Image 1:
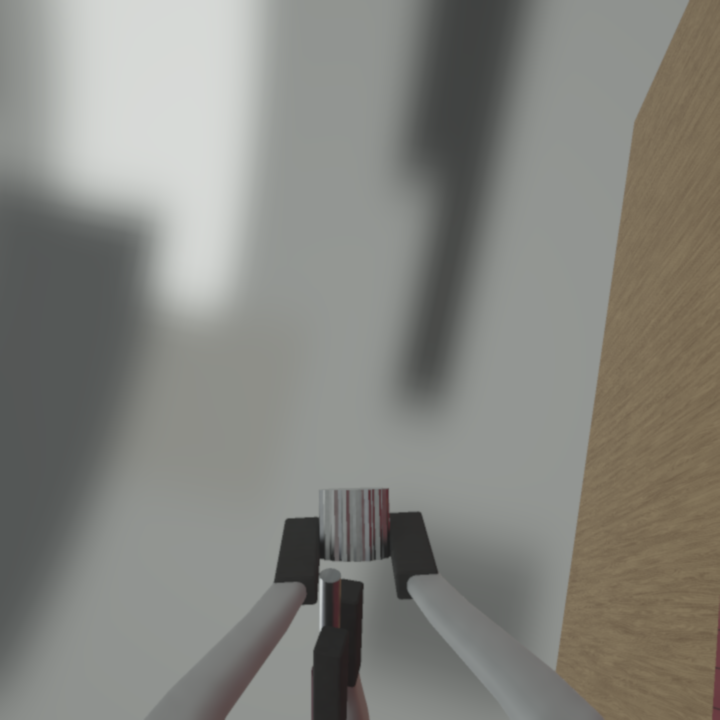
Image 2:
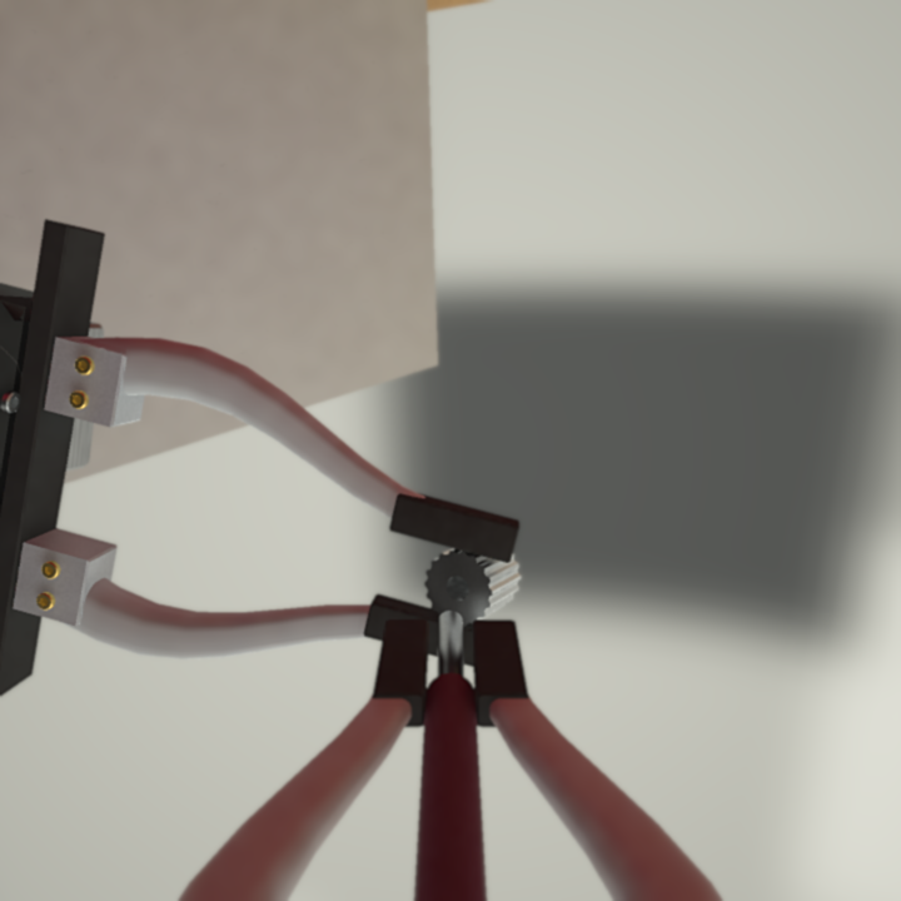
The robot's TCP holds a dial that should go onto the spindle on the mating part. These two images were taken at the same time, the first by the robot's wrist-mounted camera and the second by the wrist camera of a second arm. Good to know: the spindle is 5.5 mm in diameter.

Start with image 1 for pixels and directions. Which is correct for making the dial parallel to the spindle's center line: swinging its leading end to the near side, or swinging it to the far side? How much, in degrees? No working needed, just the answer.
far side, 29°

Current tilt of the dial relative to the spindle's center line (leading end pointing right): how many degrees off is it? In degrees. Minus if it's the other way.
2

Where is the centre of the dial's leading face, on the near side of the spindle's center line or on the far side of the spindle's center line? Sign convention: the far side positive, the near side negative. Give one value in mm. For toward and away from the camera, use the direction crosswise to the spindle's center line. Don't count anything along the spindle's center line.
0

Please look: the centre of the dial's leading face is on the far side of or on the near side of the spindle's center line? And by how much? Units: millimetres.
0 mm
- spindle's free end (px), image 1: [330, 575]
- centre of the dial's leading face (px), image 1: [354, 556]
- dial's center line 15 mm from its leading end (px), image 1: [353, 495]
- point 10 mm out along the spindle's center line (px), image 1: [330, 541]
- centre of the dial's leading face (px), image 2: [457, 588]
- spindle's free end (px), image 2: [450, 621]
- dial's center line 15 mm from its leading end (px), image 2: [485, 574]
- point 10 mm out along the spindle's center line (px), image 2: [450, 602]
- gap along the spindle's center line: 5 mm
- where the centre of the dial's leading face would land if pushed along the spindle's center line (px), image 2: [457, 598]
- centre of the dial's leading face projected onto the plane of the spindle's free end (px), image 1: [354, 574]

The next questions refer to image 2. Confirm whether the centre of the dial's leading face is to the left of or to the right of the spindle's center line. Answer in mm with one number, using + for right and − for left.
2
